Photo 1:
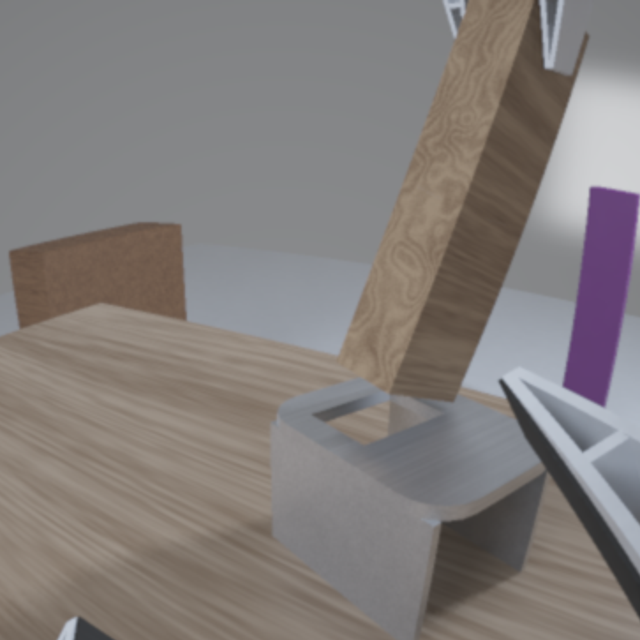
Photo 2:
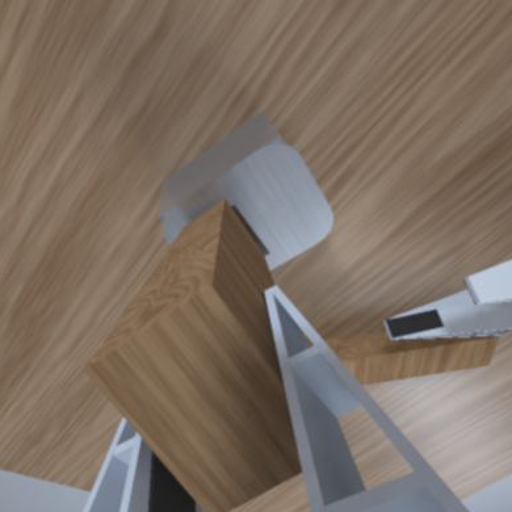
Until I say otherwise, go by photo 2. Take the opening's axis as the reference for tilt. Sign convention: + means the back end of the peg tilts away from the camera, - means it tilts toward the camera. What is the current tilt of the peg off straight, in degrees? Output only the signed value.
-20
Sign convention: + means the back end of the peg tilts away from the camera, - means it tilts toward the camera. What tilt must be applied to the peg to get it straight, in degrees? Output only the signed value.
+20
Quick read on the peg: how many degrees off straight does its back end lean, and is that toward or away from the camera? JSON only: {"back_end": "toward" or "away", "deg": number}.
{"back_end": "toward", "deg": 20}
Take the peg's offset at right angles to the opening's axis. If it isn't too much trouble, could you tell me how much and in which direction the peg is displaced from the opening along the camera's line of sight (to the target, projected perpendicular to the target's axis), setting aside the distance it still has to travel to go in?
7 mm toward the camera
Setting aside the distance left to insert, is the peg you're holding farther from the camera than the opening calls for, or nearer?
Nearer
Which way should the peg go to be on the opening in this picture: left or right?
right
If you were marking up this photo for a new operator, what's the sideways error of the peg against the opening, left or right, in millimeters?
Left, 4 mm
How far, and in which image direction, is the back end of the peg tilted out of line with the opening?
3° to the left
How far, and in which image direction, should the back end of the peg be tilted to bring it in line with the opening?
3° to the right
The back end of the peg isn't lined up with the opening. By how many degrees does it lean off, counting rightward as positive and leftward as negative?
-3°
